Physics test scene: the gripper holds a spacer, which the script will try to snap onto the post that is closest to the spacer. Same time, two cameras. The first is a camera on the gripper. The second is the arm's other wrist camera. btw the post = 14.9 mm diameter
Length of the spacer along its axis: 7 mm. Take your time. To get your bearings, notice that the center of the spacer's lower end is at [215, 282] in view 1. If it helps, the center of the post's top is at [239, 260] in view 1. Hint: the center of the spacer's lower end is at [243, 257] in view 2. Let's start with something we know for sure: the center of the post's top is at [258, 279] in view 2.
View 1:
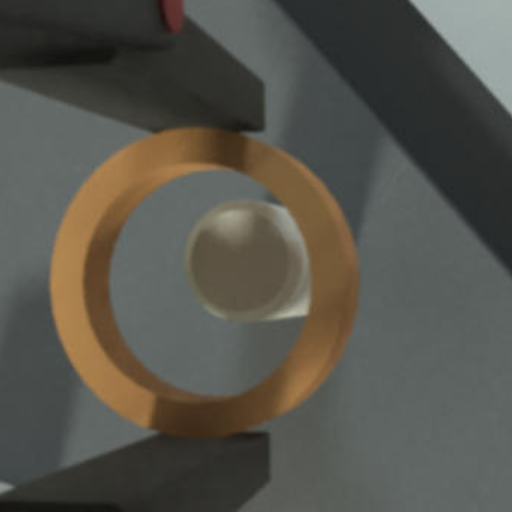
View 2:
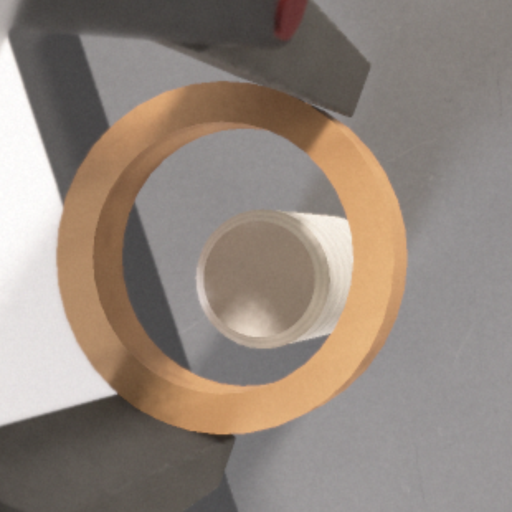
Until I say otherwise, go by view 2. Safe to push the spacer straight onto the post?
Yes. It's lined up and straight, so push it straight on.
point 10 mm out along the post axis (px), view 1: [213, 259]
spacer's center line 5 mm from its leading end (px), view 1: [201, 283]
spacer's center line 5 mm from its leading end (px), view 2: [227, 257]
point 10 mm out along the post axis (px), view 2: [229, 281]
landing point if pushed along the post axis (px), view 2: [268, 257]
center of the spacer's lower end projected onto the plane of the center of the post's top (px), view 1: [238, 282]
